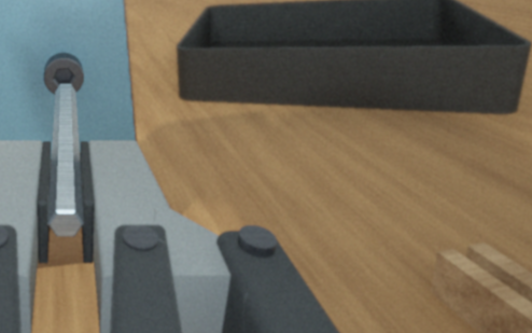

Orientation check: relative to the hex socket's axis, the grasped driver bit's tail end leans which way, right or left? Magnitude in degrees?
1.3° left

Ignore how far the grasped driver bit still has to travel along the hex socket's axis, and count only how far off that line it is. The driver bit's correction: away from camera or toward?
Away from the camera.

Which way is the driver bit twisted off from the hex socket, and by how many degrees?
Clockwise, 7.2°

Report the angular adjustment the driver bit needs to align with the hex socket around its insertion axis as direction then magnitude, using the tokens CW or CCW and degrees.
CCW 7.2

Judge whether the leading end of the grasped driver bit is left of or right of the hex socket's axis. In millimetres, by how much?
0.3 mm right

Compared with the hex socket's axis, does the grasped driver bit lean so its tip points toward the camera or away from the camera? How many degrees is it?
1.2° toward
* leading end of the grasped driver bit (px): [65, 91]
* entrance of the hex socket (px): [63, 78]
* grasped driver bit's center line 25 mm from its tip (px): [65, 129]
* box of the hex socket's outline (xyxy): [54, 69, 73, 86]
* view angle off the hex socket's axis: 17.9°
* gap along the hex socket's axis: 23.4 mm
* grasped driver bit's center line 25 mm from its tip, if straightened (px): [67, 127]
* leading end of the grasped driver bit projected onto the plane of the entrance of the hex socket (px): [64, 68]
